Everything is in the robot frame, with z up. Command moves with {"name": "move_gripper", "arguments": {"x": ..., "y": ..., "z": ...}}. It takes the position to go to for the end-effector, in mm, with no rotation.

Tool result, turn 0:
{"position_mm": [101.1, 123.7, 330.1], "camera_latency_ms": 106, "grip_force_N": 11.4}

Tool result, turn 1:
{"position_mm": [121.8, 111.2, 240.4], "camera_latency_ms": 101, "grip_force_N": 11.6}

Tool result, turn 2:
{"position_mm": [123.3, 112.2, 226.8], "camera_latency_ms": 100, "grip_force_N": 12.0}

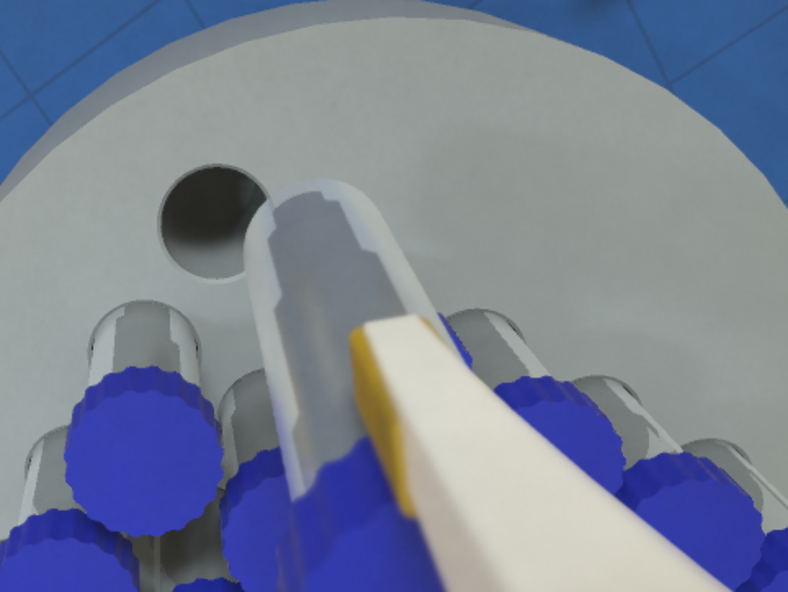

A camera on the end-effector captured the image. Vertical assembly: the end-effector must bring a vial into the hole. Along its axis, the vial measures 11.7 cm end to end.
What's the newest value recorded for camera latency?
100 ms

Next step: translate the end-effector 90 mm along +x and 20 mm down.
{"name": "move_gripper", "arguments": {"x": 213.3, "y": 112.2, "z": 206.8}}

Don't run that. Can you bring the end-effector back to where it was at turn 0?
{"name": "move_gripper", "arguments": {"x": 101.1, "y": 123.7, "z": 330.1}}
